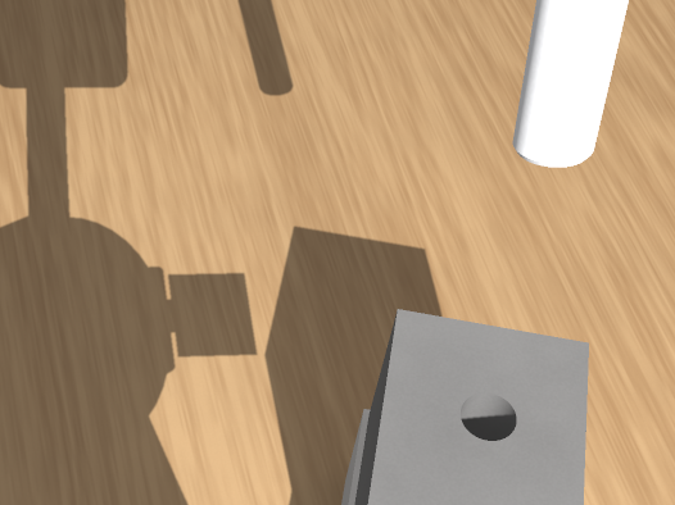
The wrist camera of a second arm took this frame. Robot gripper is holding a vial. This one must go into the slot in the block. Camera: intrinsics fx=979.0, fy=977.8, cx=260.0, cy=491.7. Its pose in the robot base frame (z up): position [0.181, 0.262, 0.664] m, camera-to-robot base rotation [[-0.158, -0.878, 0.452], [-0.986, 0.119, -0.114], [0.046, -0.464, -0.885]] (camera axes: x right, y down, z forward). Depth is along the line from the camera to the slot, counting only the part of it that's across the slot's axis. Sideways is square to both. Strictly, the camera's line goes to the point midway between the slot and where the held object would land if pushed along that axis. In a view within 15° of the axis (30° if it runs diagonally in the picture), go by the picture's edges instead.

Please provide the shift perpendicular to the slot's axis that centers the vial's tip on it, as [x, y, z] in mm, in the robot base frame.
[-2.1, -11.0, 0.0]
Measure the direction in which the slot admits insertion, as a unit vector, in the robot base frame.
[0.00, 0.00, -1.00]
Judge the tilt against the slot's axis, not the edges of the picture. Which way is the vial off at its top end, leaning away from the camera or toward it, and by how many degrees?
Away from the camera, 13.0°
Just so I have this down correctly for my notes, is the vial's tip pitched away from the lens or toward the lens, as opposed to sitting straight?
Toward
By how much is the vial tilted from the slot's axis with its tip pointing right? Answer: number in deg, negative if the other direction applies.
10.5
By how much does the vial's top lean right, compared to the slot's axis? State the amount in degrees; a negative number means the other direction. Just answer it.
-10.5
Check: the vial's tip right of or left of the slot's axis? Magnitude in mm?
left, 10.3 mm
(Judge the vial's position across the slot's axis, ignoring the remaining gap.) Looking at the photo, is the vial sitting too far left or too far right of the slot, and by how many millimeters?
Too far left, 10.3 mm
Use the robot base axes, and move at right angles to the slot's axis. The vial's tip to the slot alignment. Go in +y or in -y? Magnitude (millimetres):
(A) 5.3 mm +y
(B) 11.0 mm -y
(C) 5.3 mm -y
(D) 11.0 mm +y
B
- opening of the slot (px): [488, 416]
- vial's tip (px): [552, 150]
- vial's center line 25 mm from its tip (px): [581, 4]
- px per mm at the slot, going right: 3.9
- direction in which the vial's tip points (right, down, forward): [0.03, 0.69, 0.72]
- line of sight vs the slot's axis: 35.5 degrees
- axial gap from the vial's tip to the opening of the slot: 89.4 mm
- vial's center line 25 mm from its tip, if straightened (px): [601, 27]
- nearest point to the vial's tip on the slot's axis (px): [613, 153]
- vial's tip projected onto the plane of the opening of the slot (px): [446, 414]
